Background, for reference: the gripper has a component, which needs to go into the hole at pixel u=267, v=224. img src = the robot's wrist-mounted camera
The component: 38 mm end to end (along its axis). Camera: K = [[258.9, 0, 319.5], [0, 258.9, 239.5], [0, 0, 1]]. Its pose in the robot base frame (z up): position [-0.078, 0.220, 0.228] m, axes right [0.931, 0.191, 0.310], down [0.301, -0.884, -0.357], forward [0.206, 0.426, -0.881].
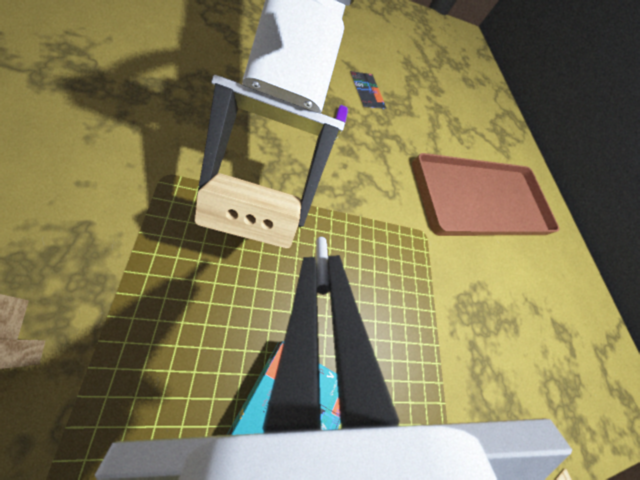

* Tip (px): (320, 241)
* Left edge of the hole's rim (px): (261, 223)
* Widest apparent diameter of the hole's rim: 12 px
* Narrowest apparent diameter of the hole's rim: 10 px
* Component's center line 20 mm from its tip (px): (321, 263)
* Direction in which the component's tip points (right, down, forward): [-0.02, -0.51, 0.86]
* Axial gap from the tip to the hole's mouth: 27.4 mm
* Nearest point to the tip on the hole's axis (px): (259, 247)
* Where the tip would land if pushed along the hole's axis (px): (319, 218)
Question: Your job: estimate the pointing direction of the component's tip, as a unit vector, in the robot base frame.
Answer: [0.00, 0.81, -0.58]
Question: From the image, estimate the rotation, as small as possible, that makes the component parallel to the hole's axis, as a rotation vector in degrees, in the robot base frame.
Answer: [0, 0, 0]
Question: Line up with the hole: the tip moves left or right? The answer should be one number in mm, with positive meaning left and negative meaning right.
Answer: 31.6
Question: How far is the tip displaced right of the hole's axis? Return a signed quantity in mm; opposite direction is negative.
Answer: 31.6
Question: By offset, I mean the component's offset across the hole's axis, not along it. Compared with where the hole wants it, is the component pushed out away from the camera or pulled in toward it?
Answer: Pulled in
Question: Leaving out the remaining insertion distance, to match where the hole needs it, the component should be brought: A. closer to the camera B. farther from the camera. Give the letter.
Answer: B
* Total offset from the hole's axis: 32.9 mm
